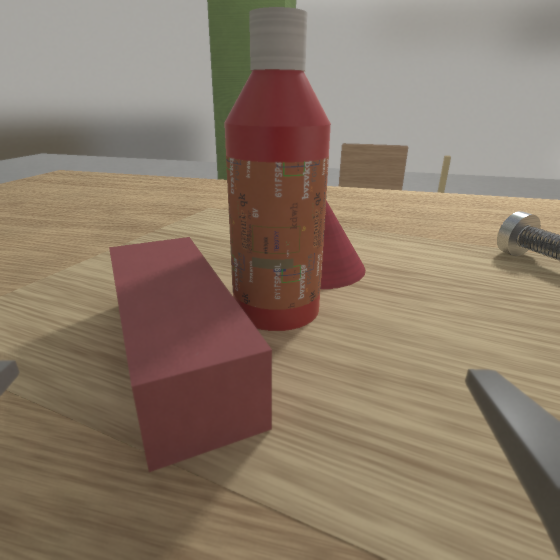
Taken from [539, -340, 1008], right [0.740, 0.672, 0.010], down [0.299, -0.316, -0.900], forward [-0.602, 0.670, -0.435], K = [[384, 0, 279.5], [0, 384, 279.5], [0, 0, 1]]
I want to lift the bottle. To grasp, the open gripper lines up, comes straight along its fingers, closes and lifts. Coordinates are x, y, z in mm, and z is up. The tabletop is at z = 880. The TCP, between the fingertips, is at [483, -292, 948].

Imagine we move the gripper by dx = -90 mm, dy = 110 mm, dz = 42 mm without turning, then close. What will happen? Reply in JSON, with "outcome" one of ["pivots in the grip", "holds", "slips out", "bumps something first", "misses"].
{"outcome": "holds"}
